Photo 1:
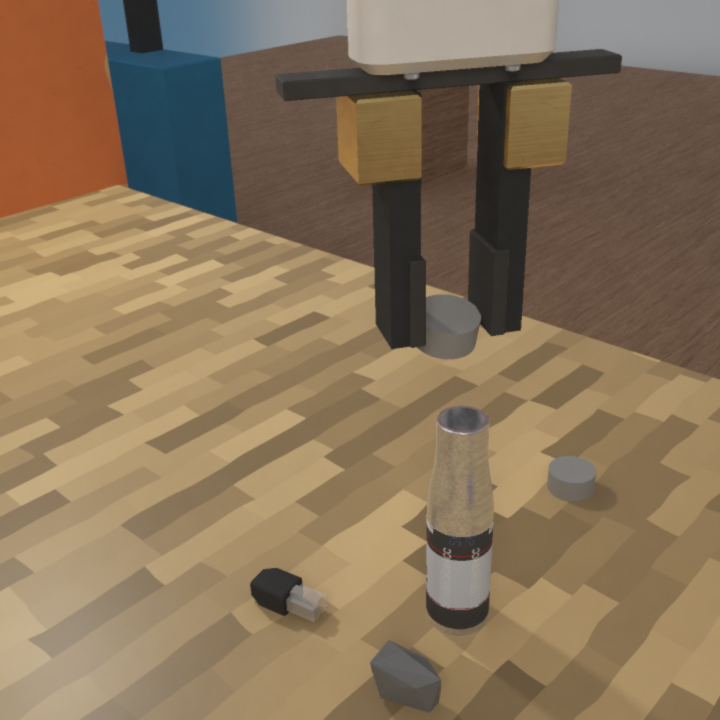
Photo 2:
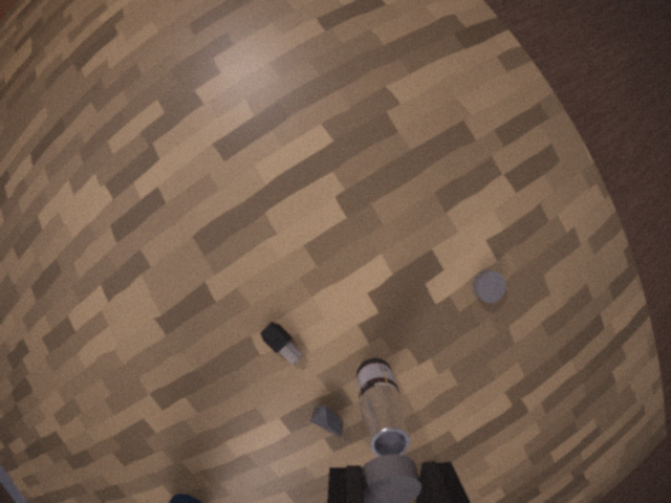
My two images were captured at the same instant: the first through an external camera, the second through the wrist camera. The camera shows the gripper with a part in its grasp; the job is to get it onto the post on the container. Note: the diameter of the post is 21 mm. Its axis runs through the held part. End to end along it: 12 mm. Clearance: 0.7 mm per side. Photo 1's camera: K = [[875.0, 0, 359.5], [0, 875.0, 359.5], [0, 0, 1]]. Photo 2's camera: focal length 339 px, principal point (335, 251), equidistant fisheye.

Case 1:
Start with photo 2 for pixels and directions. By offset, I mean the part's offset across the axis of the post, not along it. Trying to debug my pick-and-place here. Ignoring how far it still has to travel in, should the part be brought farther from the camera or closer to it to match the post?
Farther
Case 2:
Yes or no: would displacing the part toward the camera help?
No
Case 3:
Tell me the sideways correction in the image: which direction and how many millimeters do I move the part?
Right, 4.1 mm
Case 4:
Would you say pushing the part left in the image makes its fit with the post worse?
Yes
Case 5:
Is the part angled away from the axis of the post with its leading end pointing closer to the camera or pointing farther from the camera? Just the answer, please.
Closer
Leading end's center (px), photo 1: (443, 339)
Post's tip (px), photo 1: (462, 418)
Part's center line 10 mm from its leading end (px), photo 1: (447, 318)
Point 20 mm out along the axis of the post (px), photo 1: (464, 375)
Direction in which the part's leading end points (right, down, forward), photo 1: [-0.08, 0.76, 0.64]
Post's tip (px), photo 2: (390, 444)
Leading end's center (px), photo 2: (387, 471)
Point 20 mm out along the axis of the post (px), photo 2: (395, 466)
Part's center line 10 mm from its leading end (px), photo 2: (390, 489)
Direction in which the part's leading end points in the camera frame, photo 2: [-0.03, -0.26, 0.97]
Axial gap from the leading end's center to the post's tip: 32.8 mm
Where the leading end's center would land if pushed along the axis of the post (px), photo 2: (380, 433)
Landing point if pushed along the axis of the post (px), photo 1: (442, 411)
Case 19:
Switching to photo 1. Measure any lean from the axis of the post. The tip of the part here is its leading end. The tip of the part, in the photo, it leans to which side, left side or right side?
left
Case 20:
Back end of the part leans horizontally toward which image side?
Right
